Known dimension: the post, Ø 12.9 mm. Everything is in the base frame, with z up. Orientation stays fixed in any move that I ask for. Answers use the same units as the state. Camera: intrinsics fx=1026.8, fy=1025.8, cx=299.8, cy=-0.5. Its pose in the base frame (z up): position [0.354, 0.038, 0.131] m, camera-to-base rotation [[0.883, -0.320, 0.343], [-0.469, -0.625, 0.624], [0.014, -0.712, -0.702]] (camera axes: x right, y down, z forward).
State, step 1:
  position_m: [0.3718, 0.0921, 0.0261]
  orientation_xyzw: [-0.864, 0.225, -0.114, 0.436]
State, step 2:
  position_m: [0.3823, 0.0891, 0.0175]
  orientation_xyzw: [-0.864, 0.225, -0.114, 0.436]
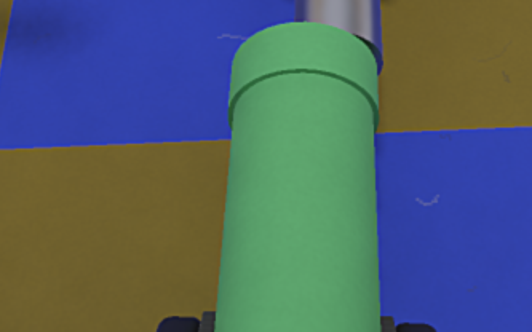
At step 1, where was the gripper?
[0.3718, 0.0921, 0.0261]

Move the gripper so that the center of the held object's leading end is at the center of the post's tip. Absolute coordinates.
[0.3872, 0.0881, 0.0176]

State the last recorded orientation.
[-0.864, 0.225, -0.114, 0.436]
